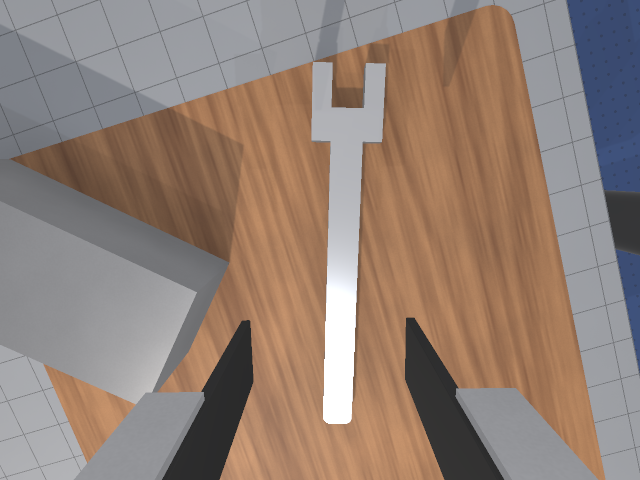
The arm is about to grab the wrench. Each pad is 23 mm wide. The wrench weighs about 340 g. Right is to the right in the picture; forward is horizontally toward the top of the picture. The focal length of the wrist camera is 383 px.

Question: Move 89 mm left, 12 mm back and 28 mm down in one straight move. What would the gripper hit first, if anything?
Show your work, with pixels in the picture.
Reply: Path of the gripper's tip: (328, 349) to (121, 345)
Height above the table: 99 mm to 71 mm
Nothing is in the way.
Answer: Nothing
